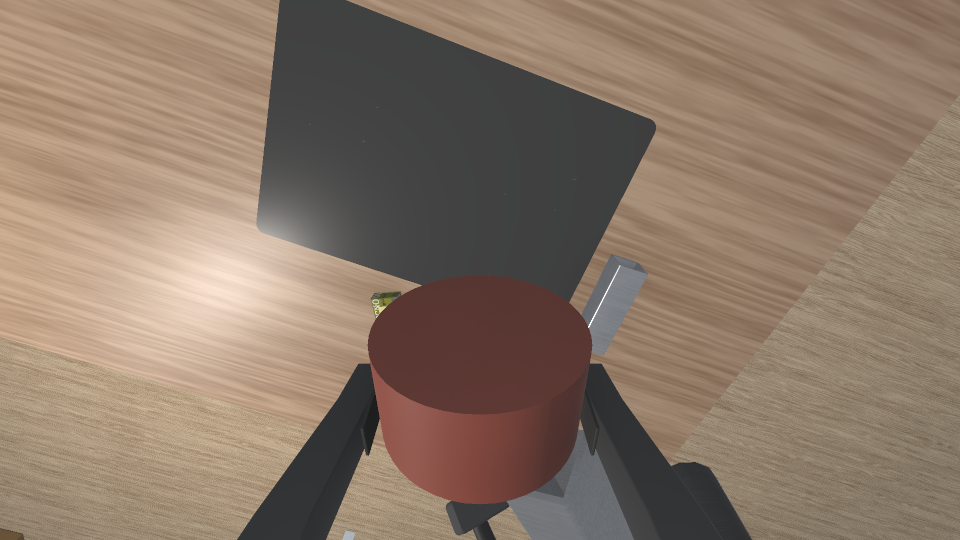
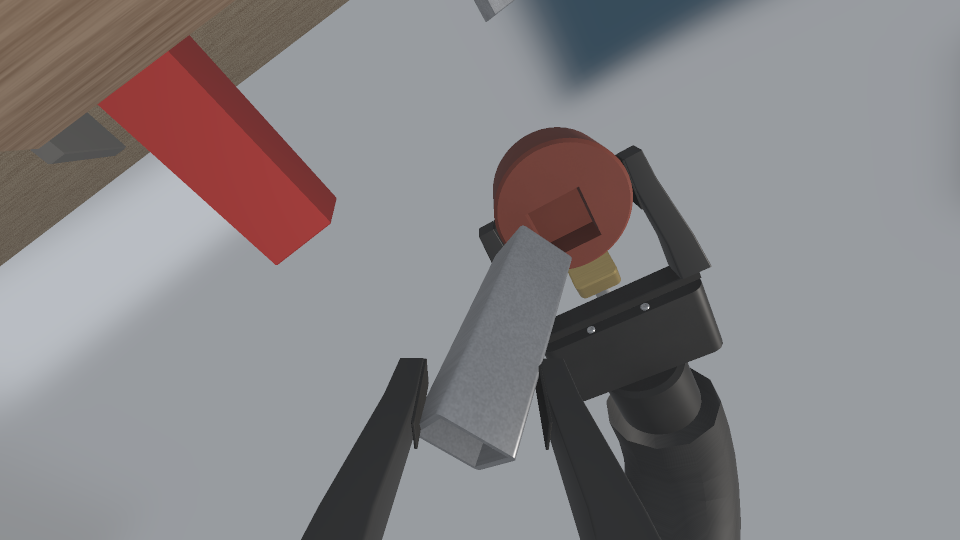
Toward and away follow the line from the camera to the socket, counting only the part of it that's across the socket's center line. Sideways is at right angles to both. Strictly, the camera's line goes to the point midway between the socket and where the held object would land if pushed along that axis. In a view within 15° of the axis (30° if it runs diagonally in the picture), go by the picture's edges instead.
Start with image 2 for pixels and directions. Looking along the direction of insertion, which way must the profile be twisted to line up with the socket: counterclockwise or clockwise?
clockwise

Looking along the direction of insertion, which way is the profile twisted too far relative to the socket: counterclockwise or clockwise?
counterclockwise

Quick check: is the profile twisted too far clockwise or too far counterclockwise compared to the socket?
counterclockwise

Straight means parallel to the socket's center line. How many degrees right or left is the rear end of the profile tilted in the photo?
24° left.

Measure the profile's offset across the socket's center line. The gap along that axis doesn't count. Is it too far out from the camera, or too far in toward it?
Too far out from the camera, 3.4 mm.

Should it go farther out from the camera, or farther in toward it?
Farther in toward the camera, 3.4 mm.

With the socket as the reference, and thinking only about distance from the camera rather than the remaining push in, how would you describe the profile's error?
Further from the camera than the target

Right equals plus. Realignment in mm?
21.1 mm

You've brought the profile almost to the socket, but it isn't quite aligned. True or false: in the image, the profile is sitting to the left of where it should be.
True

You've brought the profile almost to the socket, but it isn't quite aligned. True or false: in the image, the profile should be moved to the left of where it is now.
False

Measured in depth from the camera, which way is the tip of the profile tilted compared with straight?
Toward the camera

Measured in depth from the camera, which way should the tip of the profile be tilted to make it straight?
Away from the camera

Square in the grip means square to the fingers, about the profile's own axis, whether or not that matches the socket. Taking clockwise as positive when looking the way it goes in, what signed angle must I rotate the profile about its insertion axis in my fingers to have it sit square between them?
-27°

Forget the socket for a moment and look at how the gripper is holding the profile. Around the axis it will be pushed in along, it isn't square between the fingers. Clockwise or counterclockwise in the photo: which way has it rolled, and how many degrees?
clockwise, 27 degrees

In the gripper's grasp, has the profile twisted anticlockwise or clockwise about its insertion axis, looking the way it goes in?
Clockwise
